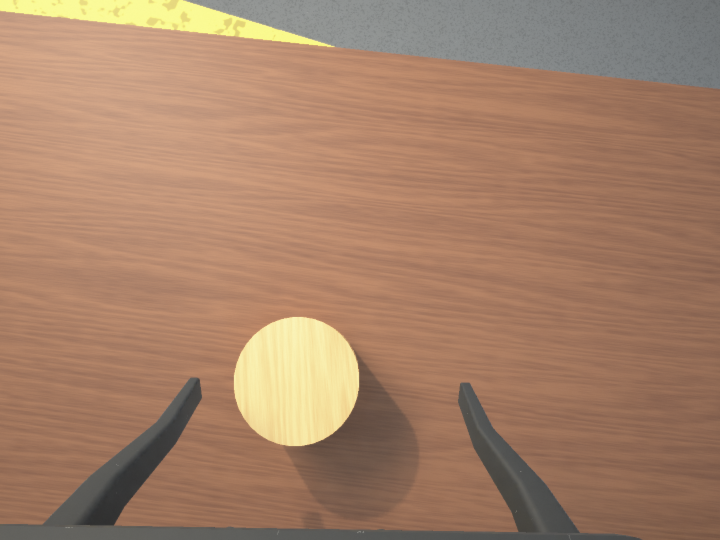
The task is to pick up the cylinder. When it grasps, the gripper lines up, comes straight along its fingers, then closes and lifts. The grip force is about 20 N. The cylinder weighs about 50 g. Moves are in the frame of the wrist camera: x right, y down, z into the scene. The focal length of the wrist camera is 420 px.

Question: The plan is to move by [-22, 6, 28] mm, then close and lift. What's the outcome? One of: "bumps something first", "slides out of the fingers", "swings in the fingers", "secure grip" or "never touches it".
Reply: secure grip

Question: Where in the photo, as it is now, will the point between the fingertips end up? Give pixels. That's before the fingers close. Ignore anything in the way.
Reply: [289, 387]

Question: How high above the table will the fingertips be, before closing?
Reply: 21 mm

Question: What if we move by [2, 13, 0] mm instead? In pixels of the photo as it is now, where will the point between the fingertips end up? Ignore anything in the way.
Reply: [333, 421]

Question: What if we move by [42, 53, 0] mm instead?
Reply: [432, 517]

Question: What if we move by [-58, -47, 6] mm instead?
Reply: [195, 276]

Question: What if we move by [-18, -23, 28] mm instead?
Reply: [297, 326]

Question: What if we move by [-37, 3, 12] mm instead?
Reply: [248, 389]

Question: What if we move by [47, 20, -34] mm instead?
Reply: [464, 480]
